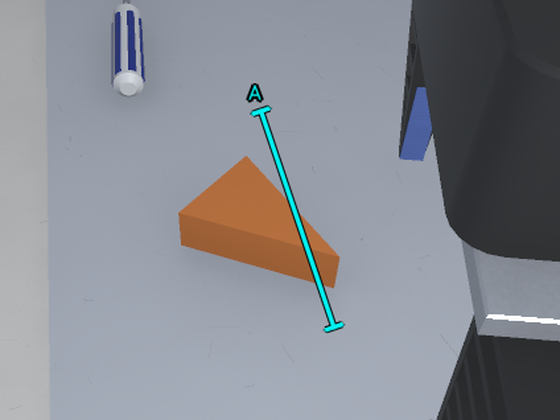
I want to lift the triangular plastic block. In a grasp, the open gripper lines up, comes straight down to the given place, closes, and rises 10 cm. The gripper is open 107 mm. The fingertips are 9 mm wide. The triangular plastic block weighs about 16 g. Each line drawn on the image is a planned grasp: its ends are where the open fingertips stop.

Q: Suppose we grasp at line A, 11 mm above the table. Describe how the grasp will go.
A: It's held firmly, and lifts cleanly.
